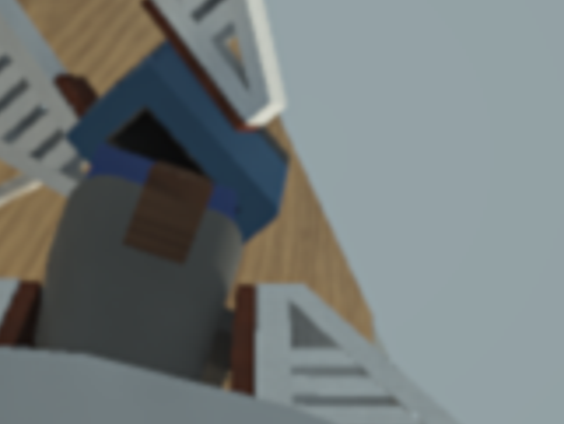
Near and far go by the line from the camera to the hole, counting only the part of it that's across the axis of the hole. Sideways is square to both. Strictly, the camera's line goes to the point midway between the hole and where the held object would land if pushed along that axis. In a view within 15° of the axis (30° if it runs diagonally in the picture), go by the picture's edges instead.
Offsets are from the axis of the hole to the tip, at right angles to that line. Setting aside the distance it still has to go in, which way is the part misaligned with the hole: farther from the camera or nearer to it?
Nearer
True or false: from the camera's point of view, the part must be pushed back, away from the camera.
True
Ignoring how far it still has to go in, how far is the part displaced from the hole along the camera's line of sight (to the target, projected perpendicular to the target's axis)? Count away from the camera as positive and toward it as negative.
-2.2 mm
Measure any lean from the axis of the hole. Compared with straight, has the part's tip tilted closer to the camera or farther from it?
Closer to the camera.
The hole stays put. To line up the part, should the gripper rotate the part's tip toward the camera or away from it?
Rotate the tip 2° away from the camera.
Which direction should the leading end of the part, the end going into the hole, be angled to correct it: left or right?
right
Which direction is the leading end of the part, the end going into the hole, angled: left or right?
left
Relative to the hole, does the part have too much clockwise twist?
No.
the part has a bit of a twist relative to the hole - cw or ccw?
ccw
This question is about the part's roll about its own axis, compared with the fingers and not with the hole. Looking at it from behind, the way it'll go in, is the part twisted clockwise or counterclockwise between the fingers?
clockwise
